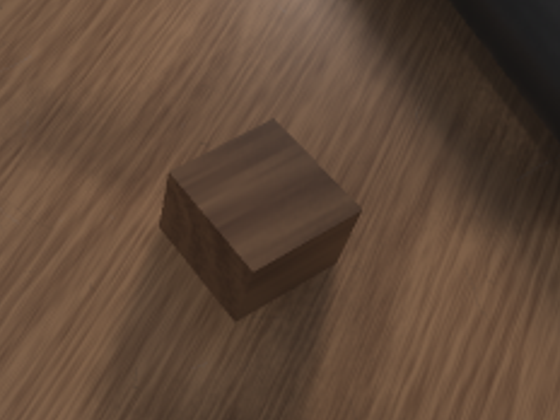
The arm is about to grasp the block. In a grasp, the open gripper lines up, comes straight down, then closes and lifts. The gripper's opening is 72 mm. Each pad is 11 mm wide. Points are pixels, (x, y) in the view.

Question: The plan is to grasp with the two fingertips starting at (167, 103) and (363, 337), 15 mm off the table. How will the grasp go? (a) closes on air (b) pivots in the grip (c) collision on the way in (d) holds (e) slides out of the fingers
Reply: d
